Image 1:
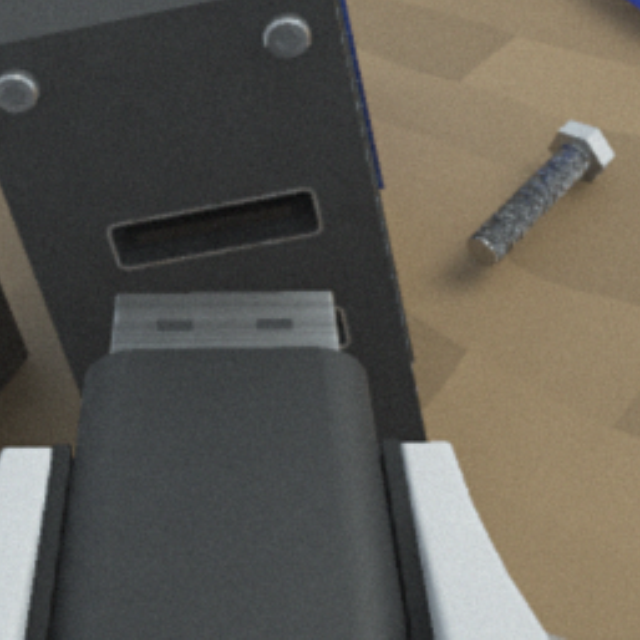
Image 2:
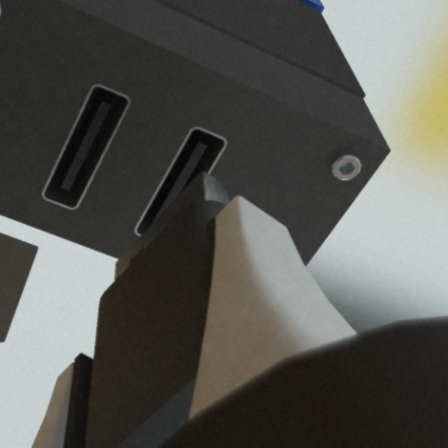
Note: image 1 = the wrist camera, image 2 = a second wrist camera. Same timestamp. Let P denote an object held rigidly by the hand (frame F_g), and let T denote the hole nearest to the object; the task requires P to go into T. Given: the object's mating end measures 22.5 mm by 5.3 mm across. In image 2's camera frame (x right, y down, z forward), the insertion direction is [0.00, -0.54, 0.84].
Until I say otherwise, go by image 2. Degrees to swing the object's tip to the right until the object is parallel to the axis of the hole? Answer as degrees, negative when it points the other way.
0
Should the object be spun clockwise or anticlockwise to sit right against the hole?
anticlockwise
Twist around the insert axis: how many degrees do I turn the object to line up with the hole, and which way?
12°, counterclockwise
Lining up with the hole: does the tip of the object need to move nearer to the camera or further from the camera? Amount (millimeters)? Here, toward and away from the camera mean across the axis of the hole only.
Further, 0.2 mm
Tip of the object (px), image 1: (224, 310)
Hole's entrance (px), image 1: (214, 229)
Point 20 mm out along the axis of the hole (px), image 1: (215, 359)
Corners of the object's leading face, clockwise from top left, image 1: (115, 292), (332, 289), (331, 328), (118, 331)
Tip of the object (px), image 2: (169, 226)
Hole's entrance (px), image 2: (179, 188)
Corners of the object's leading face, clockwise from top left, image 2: (202, 169), (228, 187), (140, 278), (114, 263)
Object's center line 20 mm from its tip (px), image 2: (171, 311)
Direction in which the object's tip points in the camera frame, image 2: [0.00, -0.54, 0.84]
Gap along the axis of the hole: 11.5 mm
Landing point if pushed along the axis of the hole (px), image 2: (168, 187)
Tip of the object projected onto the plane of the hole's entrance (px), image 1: (223, 239)
